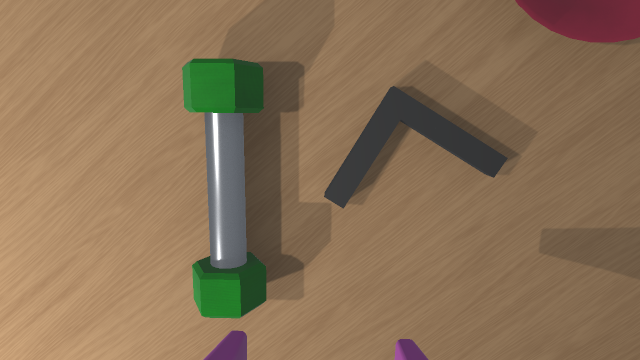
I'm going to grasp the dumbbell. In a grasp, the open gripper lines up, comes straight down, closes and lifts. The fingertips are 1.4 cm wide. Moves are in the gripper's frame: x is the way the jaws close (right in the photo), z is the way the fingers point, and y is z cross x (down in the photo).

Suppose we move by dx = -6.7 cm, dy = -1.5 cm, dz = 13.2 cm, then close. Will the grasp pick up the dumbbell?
No.

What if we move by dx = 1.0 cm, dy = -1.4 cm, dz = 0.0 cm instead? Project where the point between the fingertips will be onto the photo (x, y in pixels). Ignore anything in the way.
[355, 311]
